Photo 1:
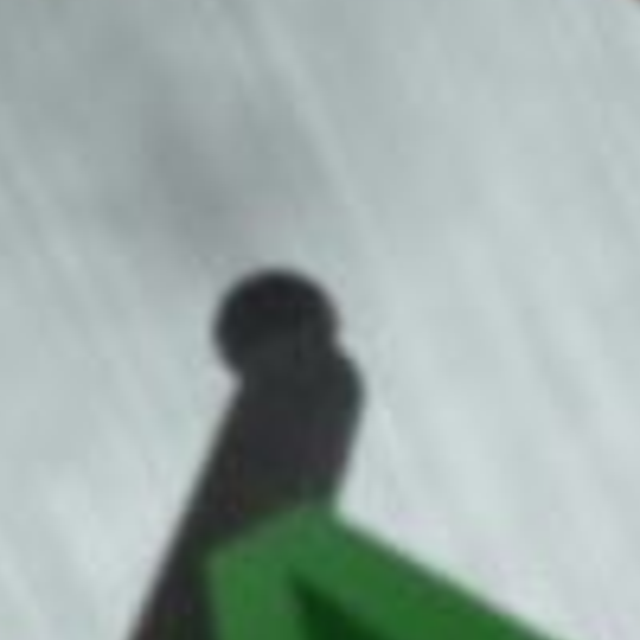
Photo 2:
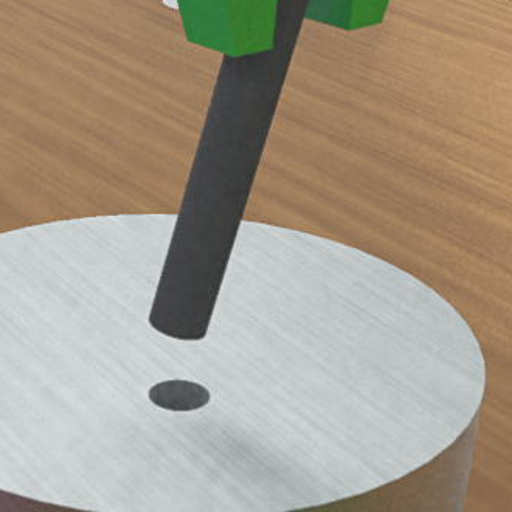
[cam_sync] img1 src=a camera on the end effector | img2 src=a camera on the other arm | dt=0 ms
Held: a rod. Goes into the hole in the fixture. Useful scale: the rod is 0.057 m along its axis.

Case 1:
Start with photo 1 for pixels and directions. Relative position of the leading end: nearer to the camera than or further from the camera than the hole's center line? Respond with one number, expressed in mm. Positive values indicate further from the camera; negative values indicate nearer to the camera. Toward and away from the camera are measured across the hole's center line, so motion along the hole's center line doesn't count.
0.6
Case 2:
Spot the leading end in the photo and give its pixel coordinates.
[302, 392]
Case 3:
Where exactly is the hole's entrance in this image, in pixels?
[276, 330]
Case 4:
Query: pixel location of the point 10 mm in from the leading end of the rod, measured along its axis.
[275, 469]
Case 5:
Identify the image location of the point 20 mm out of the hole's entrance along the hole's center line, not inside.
[321, 476]
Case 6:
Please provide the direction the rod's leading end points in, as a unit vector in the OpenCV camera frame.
[0.24, -0.18, 0.96]
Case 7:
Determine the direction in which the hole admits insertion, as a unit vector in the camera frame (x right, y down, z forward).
[0.01, -0.17, 0.99]
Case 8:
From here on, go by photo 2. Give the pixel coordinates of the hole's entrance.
[179, 395]
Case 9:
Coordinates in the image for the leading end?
[177, 325]
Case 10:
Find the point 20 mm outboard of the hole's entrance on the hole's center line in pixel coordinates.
[187, 219]
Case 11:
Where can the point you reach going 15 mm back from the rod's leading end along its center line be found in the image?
[217, 191]
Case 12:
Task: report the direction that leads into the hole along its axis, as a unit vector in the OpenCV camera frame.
[-0.01, 0.85, 0.53]
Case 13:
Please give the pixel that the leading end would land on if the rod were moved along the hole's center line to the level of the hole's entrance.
[174, 393]
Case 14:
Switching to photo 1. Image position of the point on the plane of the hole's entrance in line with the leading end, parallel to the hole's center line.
[285, 339]
